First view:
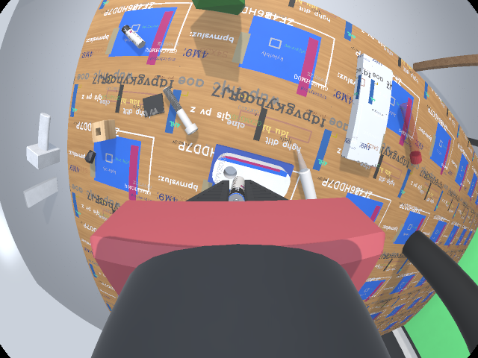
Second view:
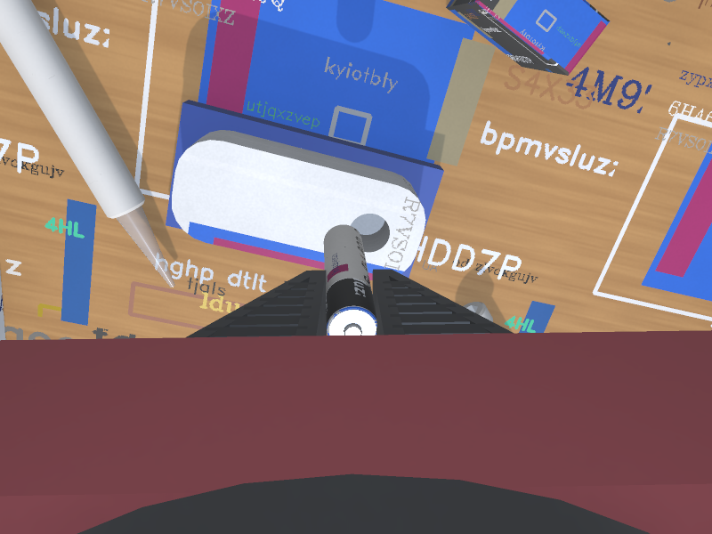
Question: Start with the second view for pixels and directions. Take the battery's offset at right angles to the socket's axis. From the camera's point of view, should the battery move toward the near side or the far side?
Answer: Toward the far side.
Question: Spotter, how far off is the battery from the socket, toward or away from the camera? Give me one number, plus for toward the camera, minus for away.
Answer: +4.2 mm
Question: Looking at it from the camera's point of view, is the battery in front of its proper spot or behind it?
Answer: front
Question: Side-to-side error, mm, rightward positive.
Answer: -7.8 mm
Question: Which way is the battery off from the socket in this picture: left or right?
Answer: left
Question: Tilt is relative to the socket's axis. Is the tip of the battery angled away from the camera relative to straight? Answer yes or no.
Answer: no
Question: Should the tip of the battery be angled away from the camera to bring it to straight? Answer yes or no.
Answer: yes
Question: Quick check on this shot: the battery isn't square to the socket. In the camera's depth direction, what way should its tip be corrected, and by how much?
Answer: Away from the camera, 3°
